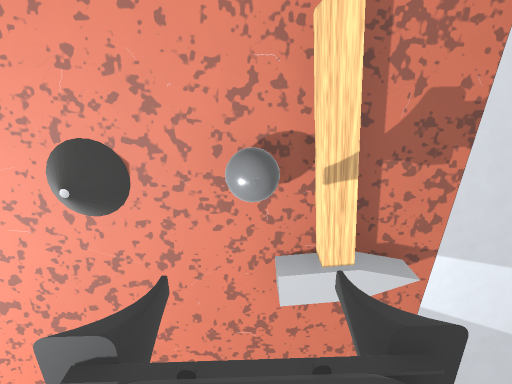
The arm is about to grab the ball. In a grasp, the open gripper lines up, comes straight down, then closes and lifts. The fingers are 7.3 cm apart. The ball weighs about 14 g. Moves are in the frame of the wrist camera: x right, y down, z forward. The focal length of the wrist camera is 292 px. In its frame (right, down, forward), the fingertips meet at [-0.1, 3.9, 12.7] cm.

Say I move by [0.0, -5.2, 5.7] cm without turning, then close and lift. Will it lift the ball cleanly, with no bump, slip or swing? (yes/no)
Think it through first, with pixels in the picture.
Open fingertips: [195, 172] and [311, 170]
Their height above the table: 2.1 cm
Way in: clear.
The fingers overlap it by 1.4 cm from their tips.
Width at the pads: 3.3 cm
Once gripped, the pads press on it about 10° from head-on.
Weight: about 14 g
Center of mass: [252, 174], 0.3 cm horizontally from the middle of where it's gripped
The pads can hold that.
Answer: yes

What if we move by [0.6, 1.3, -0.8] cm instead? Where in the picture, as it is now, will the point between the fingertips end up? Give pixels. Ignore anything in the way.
[266, 320]

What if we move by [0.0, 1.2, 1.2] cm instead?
[252, 298]

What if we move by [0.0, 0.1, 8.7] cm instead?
[253, 247]

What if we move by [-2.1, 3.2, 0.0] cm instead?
[203, 355]

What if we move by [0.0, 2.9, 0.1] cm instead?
[252, 347]

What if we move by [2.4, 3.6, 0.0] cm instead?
[307, 363]

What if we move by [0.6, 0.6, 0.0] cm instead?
[267, 296]

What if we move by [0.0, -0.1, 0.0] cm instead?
[252, 278]
